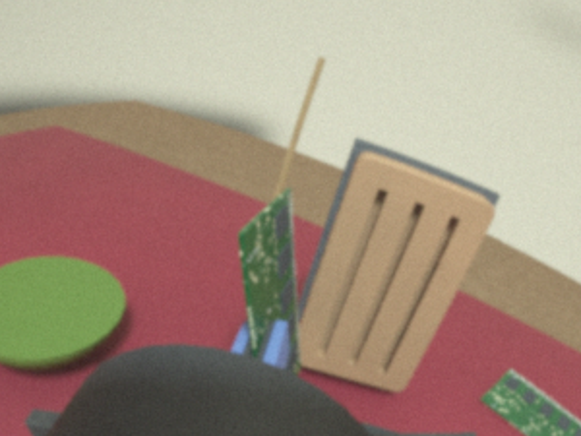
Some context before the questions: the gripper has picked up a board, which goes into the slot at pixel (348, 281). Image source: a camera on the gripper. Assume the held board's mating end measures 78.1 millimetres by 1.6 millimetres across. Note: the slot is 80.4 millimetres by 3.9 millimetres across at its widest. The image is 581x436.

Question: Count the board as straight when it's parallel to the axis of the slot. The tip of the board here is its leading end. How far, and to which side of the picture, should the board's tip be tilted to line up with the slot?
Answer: 5° to the left

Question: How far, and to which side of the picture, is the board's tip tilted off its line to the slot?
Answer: 5° to the right

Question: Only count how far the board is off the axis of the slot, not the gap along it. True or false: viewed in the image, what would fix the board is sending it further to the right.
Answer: True

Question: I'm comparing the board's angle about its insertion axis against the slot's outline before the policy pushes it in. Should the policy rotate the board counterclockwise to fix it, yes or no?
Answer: No.
